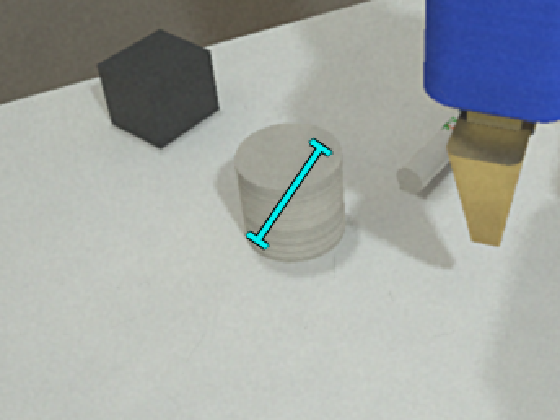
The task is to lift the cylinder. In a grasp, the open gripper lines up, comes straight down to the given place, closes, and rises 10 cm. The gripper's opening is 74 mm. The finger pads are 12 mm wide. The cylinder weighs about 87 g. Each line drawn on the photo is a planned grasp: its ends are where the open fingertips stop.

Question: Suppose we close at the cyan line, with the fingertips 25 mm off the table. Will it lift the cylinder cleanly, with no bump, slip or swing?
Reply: Yes
